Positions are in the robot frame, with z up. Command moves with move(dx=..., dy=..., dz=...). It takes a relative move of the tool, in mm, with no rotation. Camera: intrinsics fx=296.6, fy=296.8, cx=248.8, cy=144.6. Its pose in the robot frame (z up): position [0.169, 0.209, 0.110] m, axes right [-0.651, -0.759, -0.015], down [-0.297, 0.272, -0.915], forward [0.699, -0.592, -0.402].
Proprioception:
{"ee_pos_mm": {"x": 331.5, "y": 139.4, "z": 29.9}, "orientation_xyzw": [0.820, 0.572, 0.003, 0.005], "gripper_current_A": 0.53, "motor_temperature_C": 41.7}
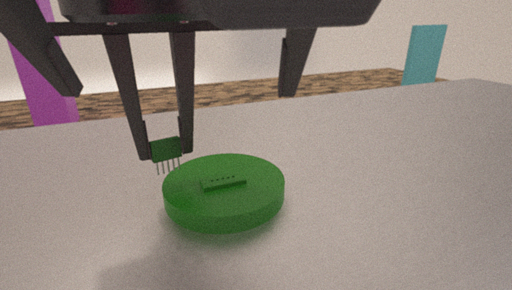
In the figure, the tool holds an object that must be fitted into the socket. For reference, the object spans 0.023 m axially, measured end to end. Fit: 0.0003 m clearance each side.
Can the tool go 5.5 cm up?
move(dx=0.0, dy=0.0, dz=55.0)
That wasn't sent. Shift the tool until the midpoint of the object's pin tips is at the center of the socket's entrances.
move(dx=-26.6, dy=-23.3, dz=-2.5)
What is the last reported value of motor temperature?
41.7 C
